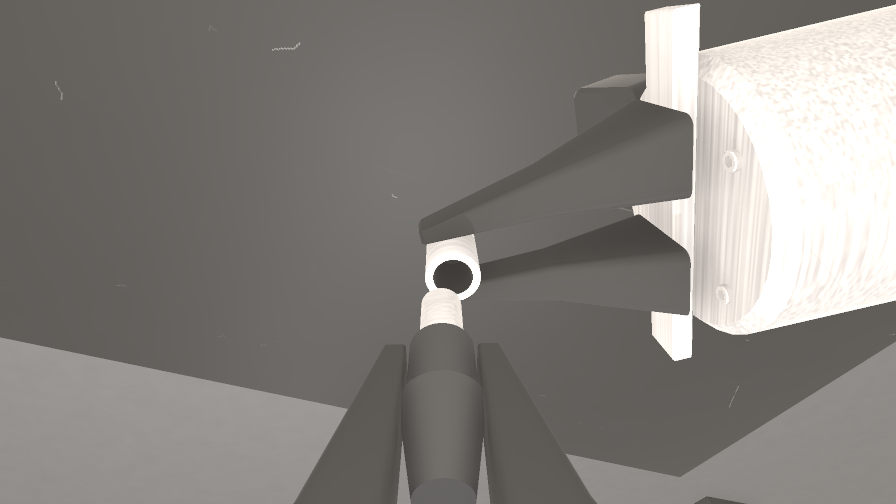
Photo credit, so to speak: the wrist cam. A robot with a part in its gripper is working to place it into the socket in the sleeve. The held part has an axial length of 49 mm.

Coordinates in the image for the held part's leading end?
(441, 304)
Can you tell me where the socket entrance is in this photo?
(453, 277)
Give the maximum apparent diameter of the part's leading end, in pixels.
38 px
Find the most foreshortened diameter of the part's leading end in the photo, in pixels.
32 px
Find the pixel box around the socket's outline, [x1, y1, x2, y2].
[433, 260, 472, 294]
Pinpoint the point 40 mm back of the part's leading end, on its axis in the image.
(443, 445)
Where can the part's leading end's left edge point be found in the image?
(422, 304)
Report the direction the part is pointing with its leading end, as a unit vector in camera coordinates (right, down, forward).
[-0.02, -0.44, 0.90]
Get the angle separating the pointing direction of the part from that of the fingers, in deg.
0°
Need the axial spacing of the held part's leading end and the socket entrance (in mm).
9.6 mm
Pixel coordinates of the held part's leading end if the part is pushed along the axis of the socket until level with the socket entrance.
(441, 283)
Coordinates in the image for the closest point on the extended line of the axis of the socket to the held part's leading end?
(454, 298)
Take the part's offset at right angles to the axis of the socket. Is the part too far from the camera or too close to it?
Too far from the camera, by 1.5 mm.
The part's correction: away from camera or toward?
Toward the camera.
